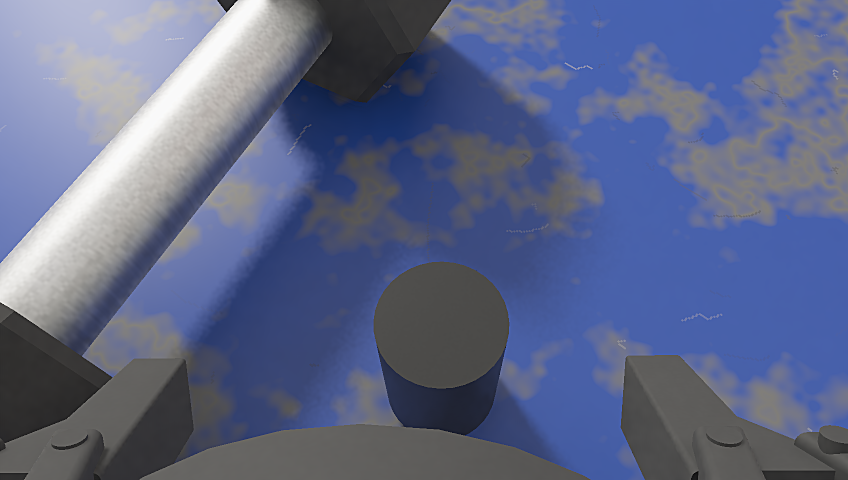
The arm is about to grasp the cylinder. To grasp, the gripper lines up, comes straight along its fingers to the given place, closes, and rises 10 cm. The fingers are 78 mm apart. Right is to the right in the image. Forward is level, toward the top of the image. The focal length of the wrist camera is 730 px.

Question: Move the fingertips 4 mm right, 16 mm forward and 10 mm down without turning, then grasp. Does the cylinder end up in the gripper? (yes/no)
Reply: yes

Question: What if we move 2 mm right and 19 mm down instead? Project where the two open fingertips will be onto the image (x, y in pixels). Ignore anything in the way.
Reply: (226, 423) and (609, 421)

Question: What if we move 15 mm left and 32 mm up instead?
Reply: (16, 331) and (565, 327)

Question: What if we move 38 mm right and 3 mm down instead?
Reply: (402, 398) and (832, 396)

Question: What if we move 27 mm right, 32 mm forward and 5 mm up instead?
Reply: (344, 228) and (747, 224)

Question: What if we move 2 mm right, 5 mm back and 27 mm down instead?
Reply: (233, 456) and (607, 455)

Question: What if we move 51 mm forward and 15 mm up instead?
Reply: (206, 117) and (606, 112)
